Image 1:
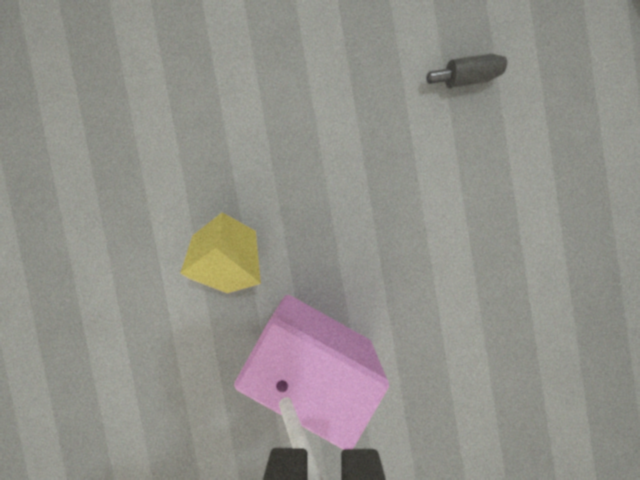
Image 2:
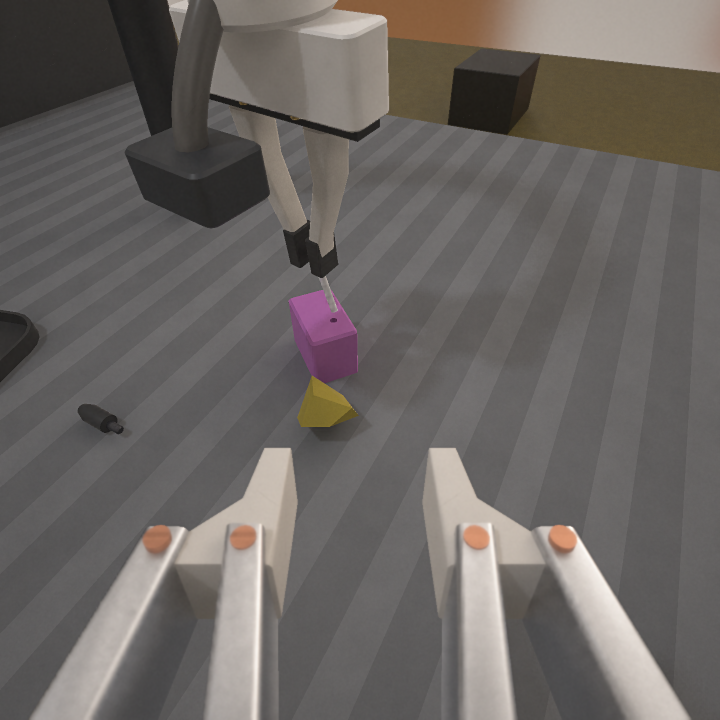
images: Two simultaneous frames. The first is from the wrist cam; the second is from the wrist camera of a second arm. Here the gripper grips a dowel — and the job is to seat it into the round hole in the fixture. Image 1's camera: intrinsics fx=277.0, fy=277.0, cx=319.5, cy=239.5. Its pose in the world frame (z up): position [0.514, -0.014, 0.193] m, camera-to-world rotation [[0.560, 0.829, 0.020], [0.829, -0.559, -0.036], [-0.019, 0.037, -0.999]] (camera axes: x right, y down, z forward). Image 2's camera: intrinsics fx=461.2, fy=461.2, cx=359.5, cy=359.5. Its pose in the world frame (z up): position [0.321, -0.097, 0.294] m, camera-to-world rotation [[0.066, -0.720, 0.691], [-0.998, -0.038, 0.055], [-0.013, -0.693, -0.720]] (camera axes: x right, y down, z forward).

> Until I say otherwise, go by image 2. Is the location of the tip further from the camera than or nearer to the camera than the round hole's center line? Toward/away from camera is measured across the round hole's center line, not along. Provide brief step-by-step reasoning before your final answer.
Image 2: tip at (334, 310), round hole at (333, 320)
Image 1: tip at (285, 403), round hole at (282, 386)
Let g be the gap along the axis, d the offset away from image 2's camera, and s the offset to the right in image 2
s ≈ 1.1 mm
In image 2 it looks 6.2 mm out along the axis: 0.75 g + 0.66 d = 6.2
In image 1 it looks 2.9 mm across the axis (right is positive): 0.85 d - 0.53 s = 2.9
Solving: g = 4.7 mm, d = 4.1 mm
=> further

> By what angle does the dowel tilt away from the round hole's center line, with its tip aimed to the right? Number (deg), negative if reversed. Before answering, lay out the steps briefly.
Tip at (334, 310)
20 mm back along its center line: (324, 284)
If it were straight, that would be at (332, 286)
The difference has a component of 7.8 px to the left
At about 1.55 px/mm, that's 7.8 / 1.55 = 5.0 mm
Its back end leans asin(5.0 / 20) = 14° that way, so its tip points to the right
=> 14

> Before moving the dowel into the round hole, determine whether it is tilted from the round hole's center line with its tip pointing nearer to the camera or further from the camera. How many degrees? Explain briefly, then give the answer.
Tip at (334, 310)
20 mm back along its center line: (324, 284)
If it were straight, that would be at (332, 286)
The difference has a component of 4.7 px further from the camera
At about 0.94 px/mm, that's 4.7 / 0.94 = 5.0 mm
Its back end leans asin(5.0 / 20) = 14° that way, so its tip points nearer to the camera
=> 14 degrees nearer
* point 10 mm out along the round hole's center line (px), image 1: (277, 402)
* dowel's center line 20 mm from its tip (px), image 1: (300, 444)
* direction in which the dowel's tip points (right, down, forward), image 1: [-0.34, -0.05, 0.94]
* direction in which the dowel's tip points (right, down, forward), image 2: [0.28, 0.81, 0.51]
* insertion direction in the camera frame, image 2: [0.01, 0.69, 0.72]
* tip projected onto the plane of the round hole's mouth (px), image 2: (334, 316)
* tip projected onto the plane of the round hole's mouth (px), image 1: (287, 395)
